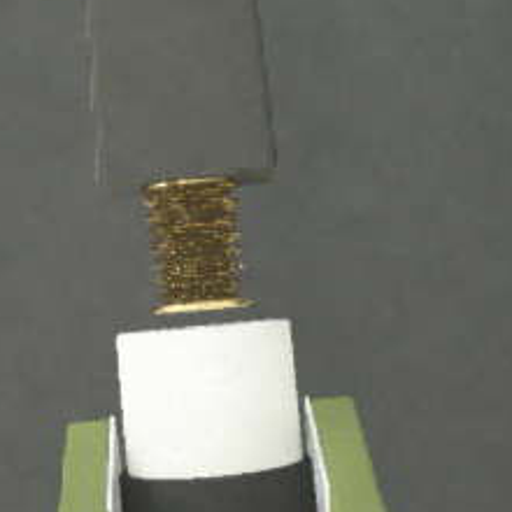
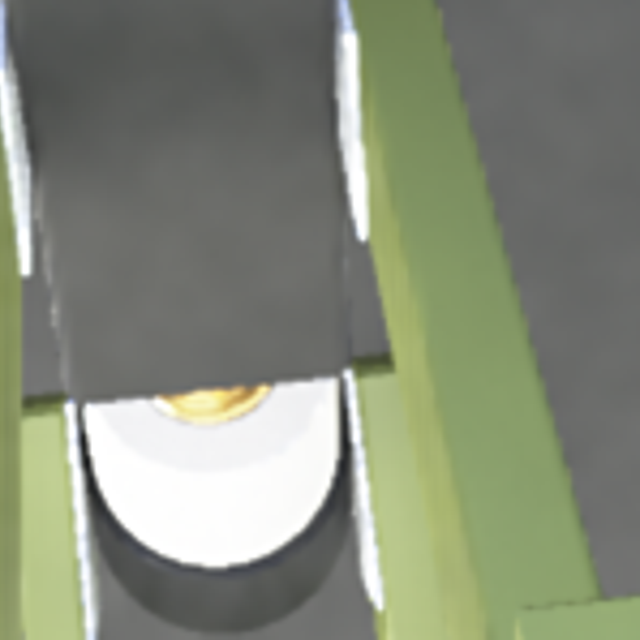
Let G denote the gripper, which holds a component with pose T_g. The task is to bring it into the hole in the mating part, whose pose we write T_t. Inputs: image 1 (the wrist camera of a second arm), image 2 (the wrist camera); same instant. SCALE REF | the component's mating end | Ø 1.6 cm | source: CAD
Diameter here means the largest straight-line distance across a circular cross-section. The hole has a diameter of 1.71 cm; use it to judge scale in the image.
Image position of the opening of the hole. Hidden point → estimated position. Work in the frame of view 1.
(202, 327)
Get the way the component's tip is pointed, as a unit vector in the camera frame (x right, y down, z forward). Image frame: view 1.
[0.09, 0.99, -0.13]
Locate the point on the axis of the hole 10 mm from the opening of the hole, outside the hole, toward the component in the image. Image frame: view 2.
(201, 299)
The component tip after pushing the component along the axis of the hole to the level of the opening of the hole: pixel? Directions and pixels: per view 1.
(203, 327)
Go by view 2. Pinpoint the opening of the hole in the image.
(206, 345)
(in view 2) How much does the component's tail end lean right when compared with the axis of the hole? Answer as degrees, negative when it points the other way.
0
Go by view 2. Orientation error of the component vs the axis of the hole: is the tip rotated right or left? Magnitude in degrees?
0°
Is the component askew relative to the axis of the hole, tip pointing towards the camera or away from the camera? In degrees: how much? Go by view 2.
0°
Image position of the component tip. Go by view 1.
(201, 309)
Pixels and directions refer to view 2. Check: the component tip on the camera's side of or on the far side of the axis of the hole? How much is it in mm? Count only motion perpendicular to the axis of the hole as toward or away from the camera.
camera's side, 1.9 mm
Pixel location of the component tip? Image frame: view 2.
(206, 350)
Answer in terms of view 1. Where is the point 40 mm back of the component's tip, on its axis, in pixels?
(178, 60)
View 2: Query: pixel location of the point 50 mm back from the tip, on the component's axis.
(178, 88)
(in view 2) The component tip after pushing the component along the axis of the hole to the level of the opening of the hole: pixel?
(208, 362)
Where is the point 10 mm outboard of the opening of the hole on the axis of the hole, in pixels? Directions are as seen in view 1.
(197, 263)
